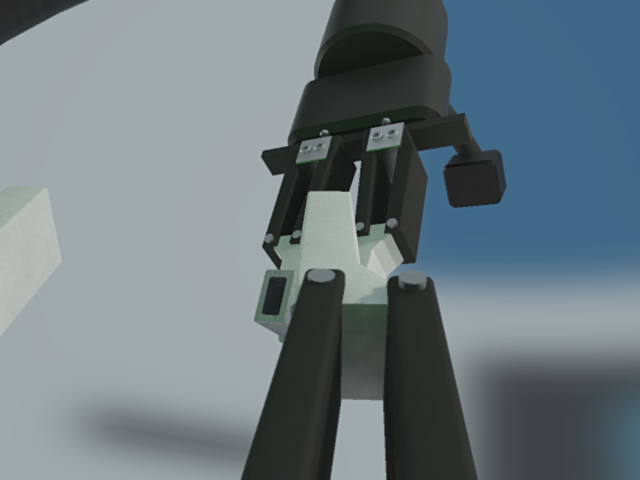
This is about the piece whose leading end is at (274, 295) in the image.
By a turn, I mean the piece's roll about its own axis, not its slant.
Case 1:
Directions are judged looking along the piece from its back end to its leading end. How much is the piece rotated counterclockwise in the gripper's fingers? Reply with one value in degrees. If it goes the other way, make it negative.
8
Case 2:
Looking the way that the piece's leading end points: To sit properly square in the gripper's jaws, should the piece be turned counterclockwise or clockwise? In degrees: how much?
8° clockwise
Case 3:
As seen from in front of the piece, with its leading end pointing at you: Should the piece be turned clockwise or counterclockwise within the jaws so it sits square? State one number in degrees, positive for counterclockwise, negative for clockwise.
8
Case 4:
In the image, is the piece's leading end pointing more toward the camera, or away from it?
toward
